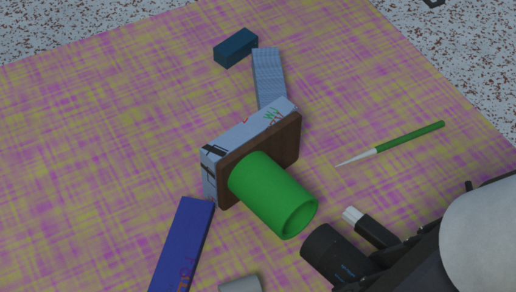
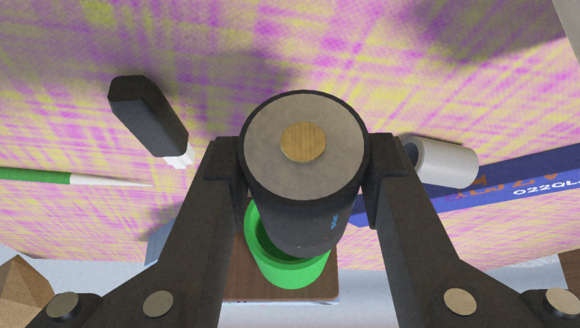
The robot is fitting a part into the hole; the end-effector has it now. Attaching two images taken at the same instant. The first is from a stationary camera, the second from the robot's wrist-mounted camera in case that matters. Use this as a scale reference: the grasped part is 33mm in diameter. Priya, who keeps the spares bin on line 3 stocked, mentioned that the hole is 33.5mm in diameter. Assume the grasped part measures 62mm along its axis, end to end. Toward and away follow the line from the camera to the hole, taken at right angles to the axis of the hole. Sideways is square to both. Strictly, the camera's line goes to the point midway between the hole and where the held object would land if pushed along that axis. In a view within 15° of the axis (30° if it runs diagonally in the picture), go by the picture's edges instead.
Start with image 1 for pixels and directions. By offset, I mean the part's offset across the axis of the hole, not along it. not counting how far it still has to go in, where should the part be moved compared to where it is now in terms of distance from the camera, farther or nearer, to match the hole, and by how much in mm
farther, 6.0 mm
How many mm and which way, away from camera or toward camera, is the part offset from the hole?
6.0 mm toward the camera.
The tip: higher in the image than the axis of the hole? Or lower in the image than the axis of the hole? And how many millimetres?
lower, 3.7 mm
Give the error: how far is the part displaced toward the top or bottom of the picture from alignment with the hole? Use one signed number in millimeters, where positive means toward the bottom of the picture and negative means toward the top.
+3.7 mm
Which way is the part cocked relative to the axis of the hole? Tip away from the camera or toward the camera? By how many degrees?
toward, 1°
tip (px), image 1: (314, 239)
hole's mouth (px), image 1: (299, 219)
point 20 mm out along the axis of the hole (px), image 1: (317, 236)
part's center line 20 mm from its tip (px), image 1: (333, 256)
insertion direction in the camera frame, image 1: [-0.66, -0.58, 0.48]
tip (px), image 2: (305, 215)
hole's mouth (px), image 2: (290, 222)
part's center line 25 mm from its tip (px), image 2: (304, 194)
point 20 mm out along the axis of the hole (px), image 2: (289, 208)
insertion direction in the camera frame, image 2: [0.01, 0.42, 0.91]
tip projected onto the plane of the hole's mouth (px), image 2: (303, 230)
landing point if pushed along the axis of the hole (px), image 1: (294, 221)
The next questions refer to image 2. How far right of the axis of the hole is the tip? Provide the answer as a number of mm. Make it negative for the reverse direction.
6.1
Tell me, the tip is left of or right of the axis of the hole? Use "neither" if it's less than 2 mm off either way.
right
